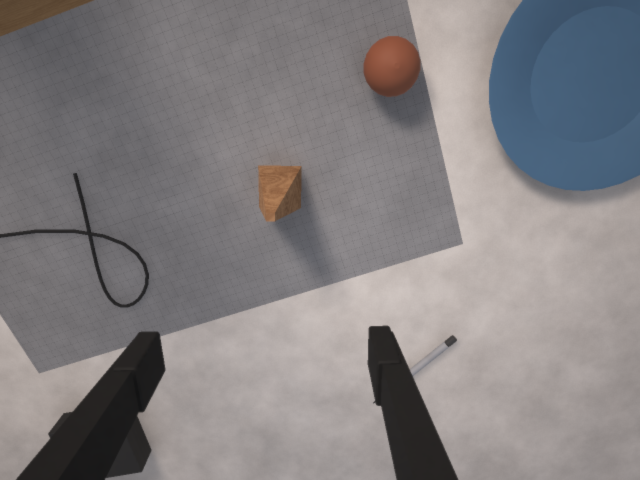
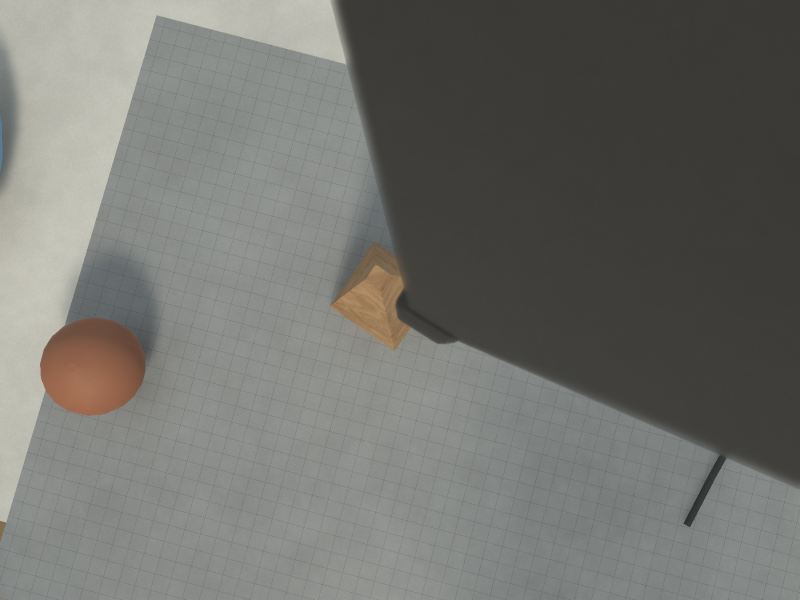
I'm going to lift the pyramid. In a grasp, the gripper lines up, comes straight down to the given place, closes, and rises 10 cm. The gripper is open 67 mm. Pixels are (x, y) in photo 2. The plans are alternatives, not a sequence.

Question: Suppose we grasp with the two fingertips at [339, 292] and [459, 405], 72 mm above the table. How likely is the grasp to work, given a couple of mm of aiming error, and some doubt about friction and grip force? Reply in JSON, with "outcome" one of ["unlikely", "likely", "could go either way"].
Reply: {"outcome": "unlikely"}

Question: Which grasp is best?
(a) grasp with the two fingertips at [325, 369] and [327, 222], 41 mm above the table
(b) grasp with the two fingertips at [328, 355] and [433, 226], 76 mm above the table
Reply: (b)

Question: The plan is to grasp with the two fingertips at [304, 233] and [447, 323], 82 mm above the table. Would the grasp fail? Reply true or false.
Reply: false

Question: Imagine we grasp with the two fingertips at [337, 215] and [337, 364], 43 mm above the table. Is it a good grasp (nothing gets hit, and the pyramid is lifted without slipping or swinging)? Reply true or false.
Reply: false

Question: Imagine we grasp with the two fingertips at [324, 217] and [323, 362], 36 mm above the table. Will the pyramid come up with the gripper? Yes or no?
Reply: No

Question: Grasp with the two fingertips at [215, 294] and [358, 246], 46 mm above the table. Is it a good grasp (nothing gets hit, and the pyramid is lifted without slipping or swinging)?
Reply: No.

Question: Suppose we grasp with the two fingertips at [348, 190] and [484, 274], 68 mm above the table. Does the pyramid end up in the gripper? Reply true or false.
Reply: false

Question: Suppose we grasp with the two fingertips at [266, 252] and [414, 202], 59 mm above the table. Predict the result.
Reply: The fingers miss it, and close on air.
